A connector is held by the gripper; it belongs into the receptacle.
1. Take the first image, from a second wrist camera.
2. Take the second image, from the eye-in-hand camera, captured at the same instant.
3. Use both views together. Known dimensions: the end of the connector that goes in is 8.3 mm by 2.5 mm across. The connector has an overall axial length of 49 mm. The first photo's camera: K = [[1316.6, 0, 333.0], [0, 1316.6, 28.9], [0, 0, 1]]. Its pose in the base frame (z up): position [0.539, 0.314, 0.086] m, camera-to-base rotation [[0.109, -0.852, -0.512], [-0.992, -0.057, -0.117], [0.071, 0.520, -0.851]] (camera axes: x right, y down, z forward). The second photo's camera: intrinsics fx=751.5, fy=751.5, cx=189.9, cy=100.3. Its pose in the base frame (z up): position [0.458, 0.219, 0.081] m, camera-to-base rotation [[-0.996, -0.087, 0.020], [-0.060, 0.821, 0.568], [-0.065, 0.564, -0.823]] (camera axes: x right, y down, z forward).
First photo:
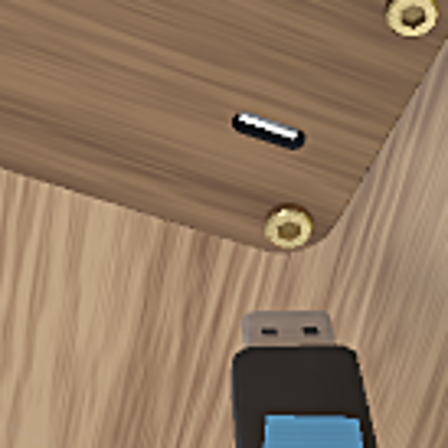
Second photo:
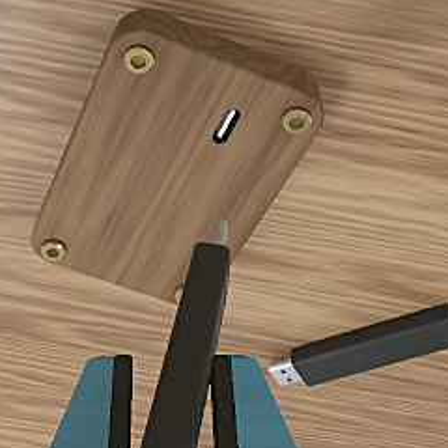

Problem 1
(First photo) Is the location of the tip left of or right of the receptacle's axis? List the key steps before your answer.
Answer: Tip at (285, 320), receptacle at (268, 131)
Gap along the axis ≈ 30.1 mm
Pushed straight in, it lands at (275, 128)
Its miss has a component of 6.3 px right
Scale that way ≈ 9.02 px/mm
Offset = 6.3 / 9.02 = 0.7 mm
So: right
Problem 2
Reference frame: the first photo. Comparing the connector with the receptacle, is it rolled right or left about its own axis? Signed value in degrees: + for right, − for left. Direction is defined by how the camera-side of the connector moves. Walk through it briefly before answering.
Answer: Across its tip, its midline runs from (241, 321) to (330, 319)
Matched to the receptacle, that would run from (244, 307) to (326, 332)
So it's rolled about 21° left
So: -21
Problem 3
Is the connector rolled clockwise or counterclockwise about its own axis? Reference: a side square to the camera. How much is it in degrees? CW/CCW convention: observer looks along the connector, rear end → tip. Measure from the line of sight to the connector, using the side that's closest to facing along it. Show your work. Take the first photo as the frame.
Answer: Across its tip, its midline runs from (241, 321) to (330, 319)
Square to the camera, that would run from (241, 327) to (330, 312)
So it's rolled about 10° clockwise
So: 10° clockwise
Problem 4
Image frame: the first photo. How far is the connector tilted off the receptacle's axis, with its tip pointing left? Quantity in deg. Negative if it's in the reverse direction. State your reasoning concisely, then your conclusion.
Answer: Tip at (285, 320)
10 mm back along its center line: (296, 392)
If it were straight, that would be at (290, 403)
The difference has a component of 6.9 px right
At about 11.8 px/mm, that's 6.9 / 11.8 = 0.6 mm
Its rear end leans asin(0.6 / 10) = 3° that way, so its tip points left
So: 3
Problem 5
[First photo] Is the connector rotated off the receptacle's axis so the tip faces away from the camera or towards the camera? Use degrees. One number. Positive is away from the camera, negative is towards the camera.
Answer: 7
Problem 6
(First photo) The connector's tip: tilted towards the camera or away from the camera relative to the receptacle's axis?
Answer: away
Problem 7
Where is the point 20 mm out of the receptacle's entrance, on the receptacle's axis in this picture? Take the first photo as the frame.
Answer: (274, 250)
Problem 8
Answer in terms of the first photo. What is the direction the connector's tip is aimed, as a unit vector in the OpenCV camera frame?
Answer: [-0.13, -0.41, 0.90]
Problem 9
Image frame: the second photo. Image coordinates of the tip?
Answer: (218, 237)
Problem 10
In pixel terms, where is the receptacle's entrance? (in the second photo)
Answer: (226, 126)
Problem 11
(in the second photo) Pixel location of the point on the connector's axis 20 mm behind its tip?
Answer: (195, 337)
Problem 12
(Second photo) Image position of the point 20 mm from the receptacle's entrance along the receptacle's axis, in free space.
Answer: (223, 197)
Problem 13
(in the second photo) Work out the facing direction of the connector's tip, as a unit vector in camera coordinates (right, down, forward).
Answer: [0.19, -0.51, 0.84]
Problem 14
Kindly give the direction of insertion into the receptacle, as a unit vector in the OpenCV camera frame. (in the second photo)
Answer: [0.07, -0.56, 0.82]
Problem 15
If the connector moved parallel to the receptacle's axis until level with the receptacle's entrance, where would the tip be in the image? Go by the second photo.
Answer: (224, 123)
